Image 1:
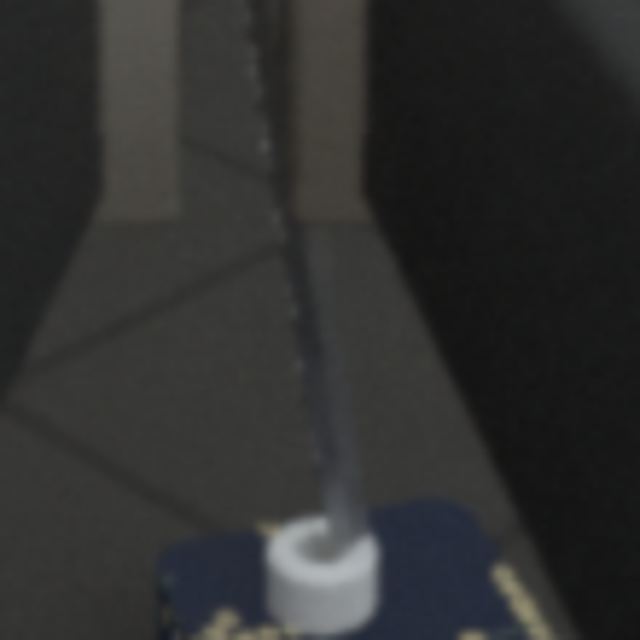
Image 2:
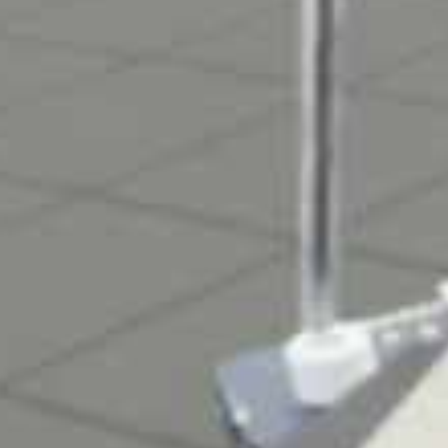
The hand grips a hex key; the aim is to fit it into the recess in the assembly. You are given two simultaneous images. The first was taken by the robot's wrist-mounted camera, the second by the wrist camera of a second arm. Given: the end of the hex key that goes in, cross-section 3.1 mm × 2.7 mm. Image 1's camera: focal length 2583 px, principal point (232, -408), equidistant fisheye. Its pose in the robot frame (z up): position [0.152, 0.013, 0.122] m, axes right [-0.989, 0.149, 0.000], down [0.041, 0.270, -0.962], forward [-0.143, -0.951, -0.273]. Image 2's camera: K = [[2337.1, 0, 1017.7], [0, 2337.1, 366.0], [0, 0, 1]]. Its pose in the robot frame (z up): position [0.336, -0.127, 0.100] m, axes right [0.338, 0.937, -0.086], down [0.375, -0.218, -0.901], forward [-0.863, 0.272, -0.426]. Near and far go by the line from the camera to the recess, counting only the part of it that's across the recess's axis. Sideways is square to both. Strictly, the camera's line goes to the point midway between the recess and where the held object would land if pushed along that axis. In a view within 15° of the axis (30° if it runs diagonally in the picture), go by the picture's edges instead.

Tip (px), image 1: (347, 532)
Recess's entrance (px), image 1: (321, 547)
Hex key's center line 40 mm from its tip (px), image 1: (281, 94)
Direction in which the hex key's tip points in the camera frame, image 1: [0.12, 0.87, 0.48]
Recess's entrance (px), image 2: (326, 341)
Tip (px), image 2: (317, 328)
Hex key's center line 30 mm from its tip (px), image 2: (322, 33)
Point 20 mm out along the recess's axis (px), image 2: (279, 139)
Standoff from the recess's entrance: 0.7 mm
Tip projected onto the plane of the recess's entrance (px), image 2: (319, 334)
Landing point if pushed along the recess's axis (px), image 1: (347, 540)
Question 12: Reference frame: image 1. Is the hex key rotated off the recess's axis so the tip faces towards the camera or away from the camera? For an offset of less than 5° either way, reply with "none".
Away
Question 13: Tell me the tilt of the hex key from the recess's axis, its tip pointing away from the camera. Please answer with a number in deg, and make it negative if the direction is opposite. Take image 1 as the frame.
13.4
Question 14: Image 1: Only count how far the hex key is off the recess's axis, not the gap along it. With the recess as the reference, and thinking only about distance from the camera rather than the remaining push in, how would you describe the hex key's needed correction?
Closer to the camera
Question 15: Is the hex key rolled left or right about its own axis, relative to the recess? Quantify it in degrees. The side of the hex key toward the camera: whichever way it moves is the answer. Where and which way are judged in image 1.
Unclear from this view: probably between 27.0° left and 3.0° right. I'd look again from closer, or from another side.
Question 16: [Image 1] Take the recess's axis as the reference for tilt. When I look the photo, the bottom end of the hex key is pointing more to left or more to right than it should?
right
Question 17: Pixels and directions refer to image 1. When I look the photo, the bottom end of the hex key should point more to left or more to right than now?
left
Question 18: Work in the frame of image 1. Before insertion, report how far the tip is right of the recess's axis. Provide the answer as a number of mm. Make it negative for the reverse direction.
1.8
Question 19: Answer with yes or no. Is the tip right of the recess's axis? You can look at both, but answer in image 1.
Yes
